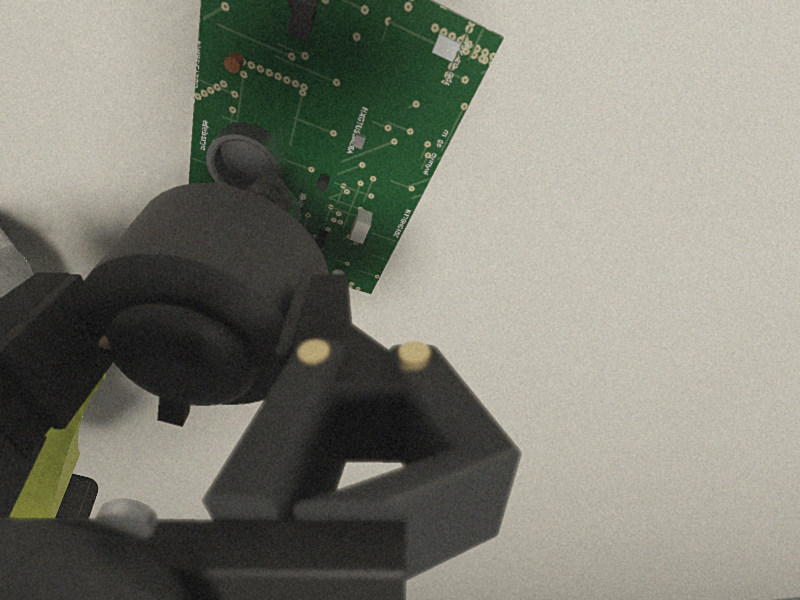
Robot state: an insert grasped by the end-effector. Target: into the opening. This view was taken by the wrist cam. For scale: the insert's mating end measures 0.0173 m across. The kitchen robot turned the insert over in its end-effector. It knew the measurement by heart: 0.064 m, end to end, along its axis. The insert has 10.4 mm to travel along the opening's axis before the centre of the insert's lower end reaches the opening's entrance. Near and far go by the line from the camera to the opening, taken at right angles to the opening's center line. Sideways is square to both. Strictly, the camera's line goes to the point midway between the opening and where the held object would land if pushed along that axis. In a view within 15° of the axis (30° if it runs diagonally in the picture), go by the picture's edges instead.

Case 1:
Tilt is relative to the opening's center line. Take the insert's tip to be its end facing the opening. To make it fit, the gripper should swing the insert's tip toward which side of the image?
Left
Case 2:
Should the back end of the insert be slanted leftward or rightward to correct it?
It should be slanted rightward.
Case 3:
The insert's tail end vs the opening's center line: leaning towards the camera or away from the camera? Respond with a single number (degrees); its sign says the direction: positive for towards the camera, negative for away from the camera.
3
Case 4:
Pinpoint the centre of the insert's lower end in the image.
(272, 206)
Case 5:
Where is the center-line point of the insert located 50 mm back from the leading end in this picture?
(203, 324)
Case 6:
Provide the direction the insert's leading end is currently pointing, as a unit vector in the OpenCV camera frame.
[0.07, -0.65, 0.75]
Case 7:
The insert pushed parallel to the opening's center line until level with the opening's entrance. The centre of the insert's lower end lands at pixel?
(280, 187)
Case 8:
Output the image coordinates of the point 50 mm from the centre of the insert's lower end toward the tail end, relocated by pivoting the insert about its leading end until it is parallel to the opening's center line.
(217, 338)
